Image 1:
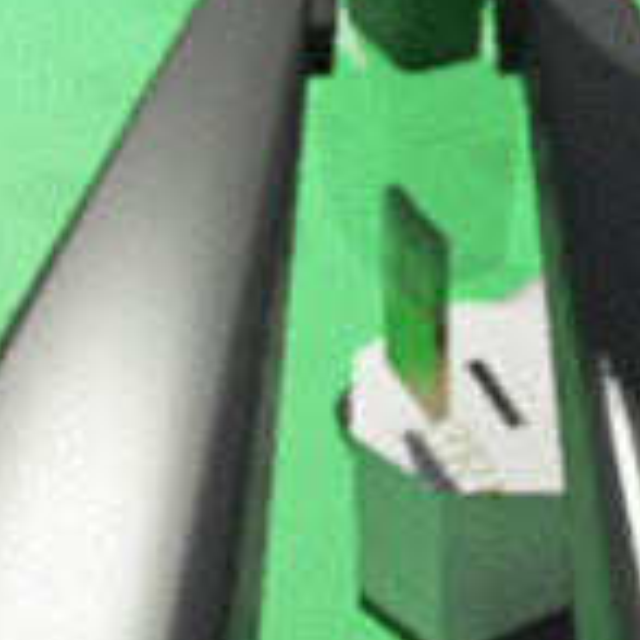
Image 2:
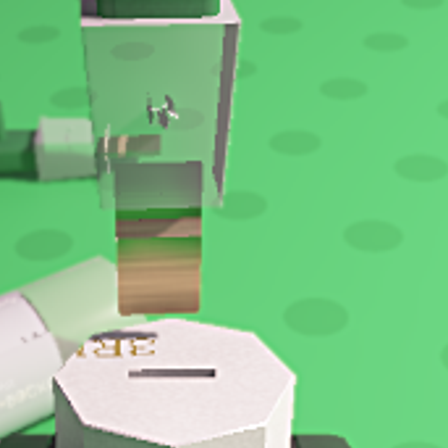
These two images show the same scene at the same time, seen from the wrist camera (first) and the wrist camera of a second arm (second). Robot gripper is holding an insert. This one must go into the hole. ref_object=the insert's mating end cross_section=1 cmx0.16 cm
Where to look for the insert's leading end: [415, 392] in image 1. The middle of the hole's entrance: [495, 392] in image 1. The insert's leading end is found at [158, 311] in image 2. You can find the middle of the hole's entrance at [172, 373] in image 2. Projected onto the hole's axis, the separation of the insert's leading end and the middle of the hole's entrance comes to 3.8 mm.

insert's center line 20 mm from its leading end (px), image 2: [158, 152]
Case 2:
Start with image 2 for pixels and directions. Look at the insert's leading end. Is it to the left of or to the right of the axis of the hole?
left
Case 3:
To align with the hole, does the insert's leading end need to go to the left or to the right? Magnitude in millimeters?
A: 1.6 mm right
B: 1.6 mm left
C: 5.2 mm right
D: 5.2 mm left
A
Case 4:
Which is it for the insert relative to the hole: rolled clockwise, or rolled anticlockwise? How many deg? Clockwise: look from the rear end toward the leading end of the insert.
4.1° anticlockwise
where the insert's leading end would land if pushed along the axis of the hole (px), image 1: [416, 426]
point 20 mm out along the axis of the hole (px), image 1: [496, 205]
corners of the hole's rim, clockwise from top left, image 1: [461, 362], [482, 356], [529, 425], [508, 431]
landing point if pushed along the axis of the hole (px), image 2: [159, 338]
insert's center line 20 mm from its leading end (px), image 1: [414, 197]
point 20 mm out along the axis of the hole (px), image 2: [172, 213]
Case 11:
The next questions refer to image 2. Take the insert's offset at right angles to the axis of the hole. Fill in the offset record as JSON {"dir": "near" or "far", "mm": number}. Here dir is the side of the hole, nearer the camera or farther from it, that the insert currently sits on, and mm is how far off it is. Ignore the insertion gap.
{"dir": "far", "mm": 8.4}
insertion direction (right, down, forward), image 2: [0.00, 0.82, 0.57]
